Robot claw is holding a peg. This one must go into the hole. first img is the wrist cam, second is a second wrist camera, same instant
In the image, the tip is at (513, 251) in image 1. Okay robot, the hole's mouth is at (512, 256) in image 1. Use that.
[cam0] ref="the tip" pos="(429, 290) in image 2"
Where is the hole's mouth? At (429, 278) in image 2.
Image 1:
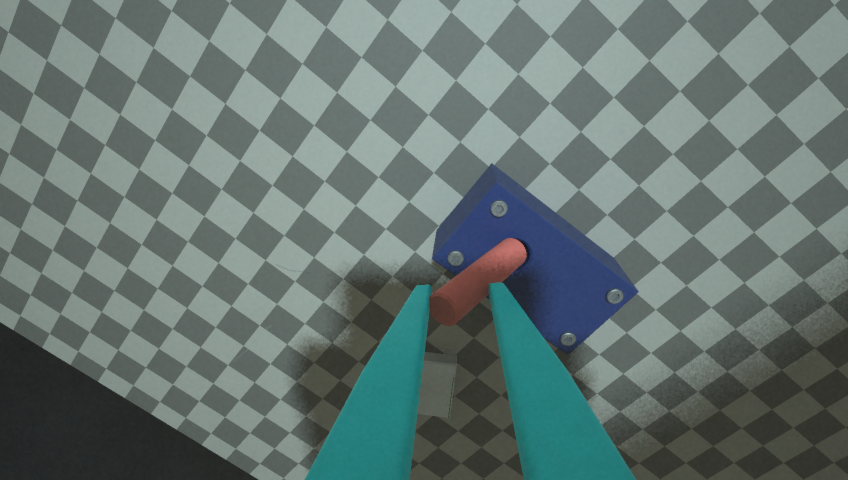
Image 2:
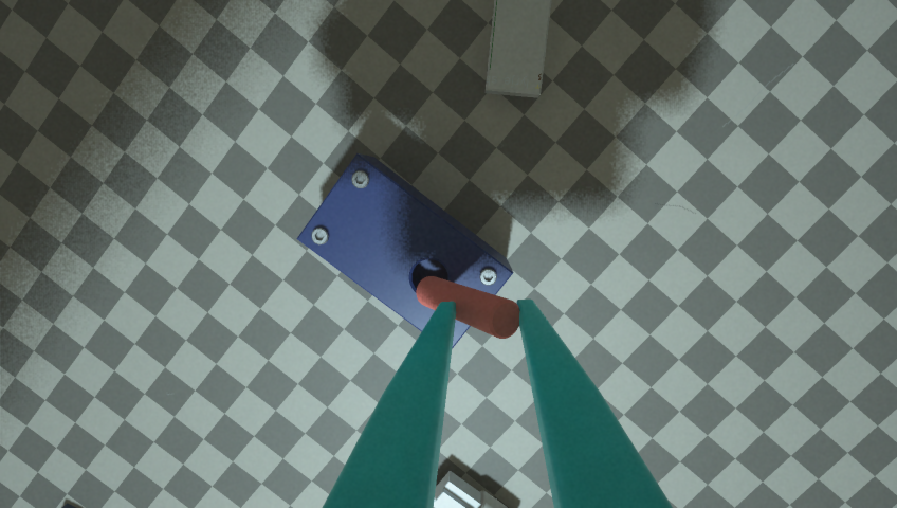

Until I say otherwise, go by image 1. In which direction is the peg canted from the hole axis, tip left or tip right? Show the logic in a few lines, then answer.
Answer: Tip at (513, 251)
30 mm back along its center line: (460, 294)
If it were straight, that would be at (525, 301)
The difference has a component of 62.3 px left
At about 4.03 px/mm, that's 62.3 / 4.03 = 15.5 mm
Its rear end leans asin(15.5 / 30) = 31° that way, so its tip points right
Answer: right
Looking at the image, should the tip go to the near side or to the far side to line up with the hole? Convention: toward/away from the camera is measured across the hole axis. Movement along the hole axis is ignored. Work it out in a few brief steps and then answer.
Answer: Image 1: tip at (513, 251), hole at (512, 256)
Image 2: tip at (429, 290), hole at (429, 278)
Let g be the gap along the axis, d the offset away from image 1's camera, and s the offset to the right in image 1
s ≈ 0.8 mm
In image 1 it looks -1.4 mm out along the axis: 0.43 g + 0.9 d - 0.01 s = -1.4
In image 2 it looks 3.6 mm out along the axis: 0.22 g - 0.78 d + 0.58 s = 3.6
Solving: g = 3.3 mm, d = -3.1 mm
Answer: far side
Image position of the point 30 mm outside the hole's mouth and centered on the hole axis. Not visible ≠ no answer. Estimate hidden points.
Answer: (523, 305)
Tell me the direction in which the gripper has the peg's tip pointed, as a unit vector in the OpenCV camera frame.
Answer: [0.59, -0.35, 0.72]
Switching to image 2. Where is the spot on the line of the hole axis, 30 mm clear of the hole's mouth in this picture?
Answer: (419, 303)
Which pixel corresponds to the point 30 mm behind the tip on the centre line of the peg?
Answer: (485, 311)
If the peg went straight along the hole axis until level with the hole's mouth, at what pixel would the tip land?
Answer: (430, 288)
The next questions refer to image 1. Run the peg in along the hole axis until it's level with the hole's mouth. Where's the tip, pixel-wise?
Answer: (512, 246)
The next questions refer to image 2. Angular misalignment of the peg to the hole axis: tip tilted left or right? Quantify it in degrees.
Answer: left, 32°
